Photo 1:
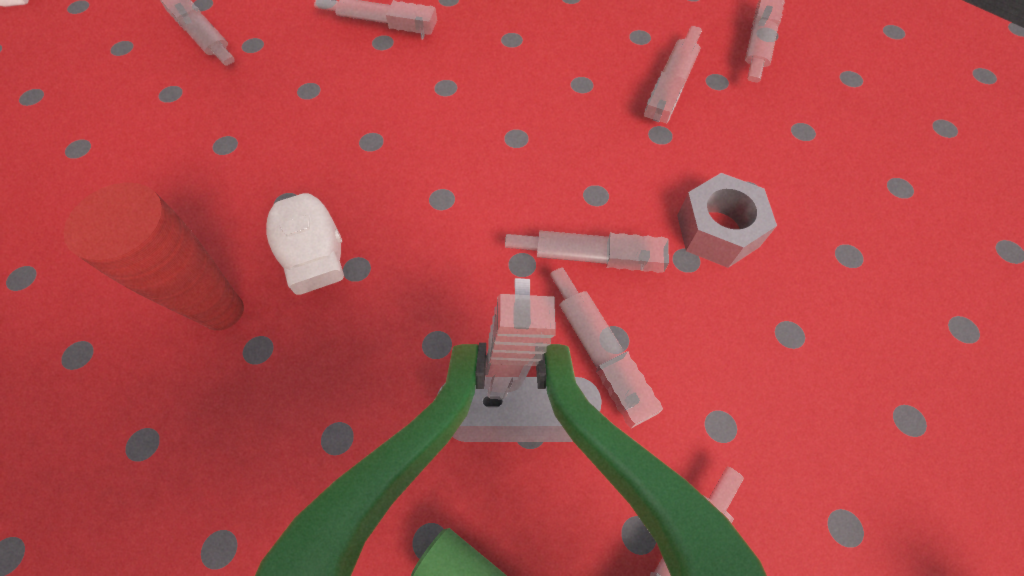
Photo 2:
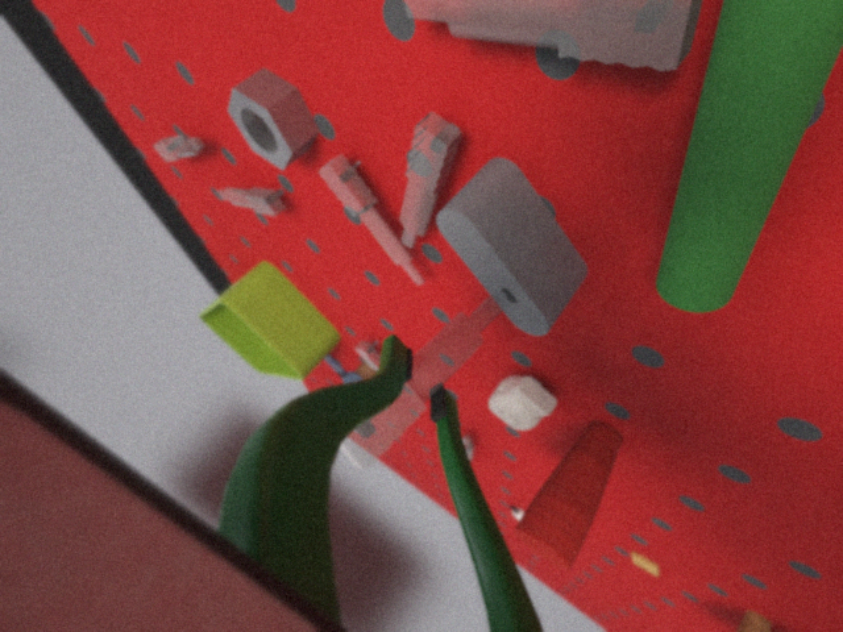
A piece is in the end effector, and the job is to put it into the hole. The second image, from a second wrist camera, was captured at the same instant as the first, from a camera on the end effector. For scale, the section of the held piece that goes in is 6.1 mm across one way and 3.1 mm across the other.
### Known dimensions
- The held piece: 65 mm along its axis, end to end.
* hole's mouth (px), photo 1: (492, 401)
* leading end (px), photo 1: (497, 394)
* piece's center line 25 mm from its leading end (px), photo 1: (505, 370)
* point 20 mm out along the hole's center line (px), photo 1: (490, 383)
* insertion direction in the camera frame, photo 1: [0.00, 0.45, 0.89]
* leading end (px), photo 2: (497, 302)
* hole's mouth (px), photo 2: (509, 296)
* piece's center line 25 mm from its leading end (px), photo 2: (446, 352)
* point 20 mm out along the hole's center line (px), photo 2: (474, 340)
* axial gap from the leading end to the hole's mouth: 4 mm
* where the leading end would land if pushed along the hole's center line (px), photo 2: (504, 293)
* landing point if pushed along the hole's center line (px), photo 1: (497, 398)
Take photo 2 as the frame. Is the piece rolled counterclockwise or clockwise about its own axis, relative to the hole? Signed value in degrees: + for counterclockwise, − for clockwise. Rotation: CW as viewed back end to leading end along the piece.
0
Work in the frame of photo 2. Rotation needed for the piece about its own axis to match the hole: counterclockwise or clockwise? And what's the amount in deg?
0 deg
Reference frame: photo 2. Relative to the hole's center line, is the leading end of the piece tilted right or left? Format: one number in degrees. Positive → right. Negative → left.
6
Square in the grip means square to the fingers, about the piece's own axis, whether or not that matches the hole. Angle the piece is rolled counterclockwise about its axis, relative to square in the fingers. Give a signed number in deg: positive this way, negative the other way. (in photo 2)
0
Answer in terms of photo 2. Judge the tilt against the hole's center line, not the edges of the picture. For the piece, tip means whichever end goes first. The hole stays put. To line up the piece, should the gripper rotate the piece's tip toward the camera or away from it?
Rotate the tip 3° toward the camera.
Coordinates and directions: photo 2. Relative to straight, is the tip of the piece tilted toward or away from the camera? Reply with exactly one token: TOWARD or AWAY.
AWAY
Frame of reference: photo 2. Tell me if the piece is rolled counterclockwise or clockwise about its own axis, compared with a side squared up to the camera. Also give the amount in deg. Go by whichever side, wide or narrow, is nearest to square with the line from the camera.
Unclear from this view: somewhere between 38 deg clockwise and 8 deg clockwise. I'd look again from closer, or from another side.
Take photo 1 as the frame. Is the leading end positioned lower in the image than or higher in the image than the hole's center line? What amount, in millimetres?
1 mm higher
